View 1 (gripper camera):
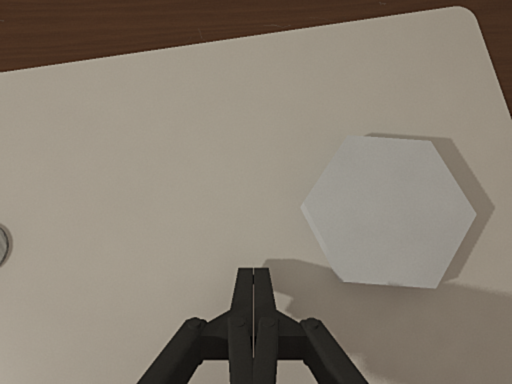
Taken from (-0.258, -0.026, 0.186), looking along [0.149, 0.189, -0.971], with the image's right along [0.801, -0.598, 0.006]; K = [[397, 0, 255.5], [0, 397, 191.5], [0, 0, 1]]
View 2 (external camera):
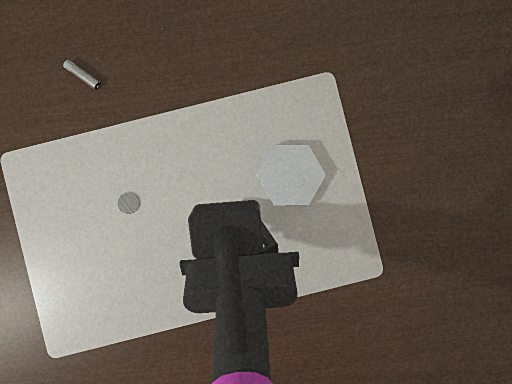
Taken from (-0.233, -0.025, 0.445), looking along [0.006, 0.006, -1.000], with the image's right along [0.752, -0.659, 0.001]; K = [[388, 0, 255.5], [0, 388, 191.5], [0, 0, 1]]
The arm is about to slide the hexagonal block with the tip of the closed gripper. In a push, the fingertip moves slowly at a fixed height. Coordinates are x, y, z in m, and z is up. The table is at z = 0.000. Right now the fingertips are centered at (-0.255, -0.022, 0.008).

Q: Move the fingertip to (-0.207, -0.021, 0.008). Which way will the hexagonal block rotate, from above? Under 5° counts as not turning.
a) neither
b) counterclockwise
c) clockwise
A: c
